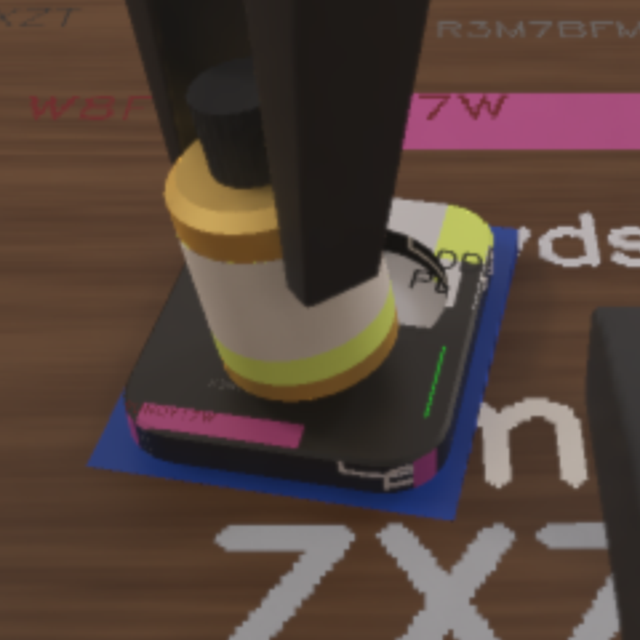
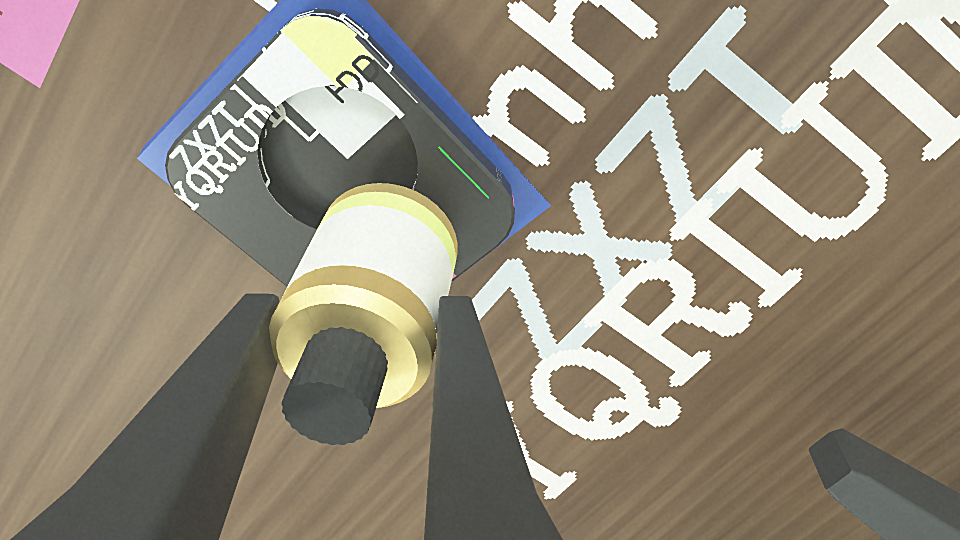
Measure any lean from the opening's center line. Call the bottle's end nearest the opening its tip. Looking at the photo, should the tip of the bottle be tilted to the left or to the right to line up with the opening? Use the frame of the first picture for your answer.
To the left.
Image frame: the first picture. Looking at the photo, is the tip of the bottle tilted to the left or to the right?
To the right.
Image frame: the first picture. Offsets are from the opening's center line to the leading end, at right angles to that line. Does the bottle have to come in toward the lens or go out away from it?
out
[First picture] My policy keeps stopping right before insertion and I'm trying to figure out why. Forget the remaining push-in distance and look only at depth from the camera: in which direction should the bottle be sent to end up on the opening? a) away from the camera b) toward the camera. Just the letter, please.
a
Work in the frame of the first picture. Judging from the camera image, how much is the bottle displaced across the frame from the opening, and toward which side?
7 mm toward the left
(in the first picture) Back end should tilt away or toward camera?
toward
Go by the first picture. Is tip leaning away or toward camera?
toward
